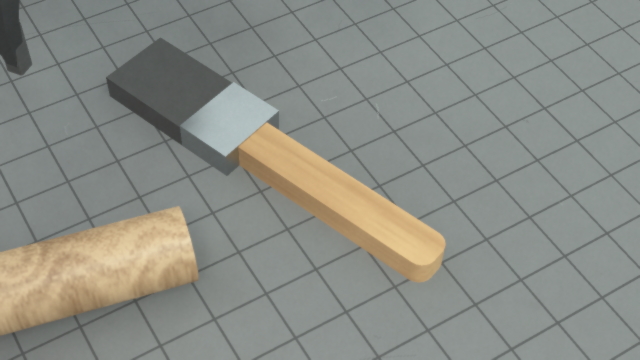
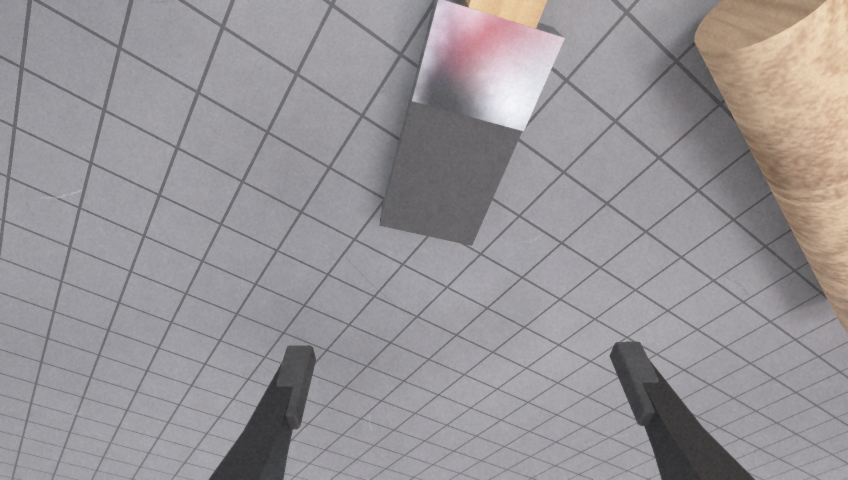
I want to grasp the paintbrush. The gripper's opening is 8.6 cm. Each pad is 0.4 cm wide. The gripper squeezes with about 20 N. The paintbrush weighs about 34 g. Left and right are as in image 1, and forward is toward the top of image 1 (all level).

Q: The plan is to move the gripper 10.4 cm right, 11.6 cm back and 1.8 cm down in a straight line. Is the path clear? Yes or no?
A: Yes
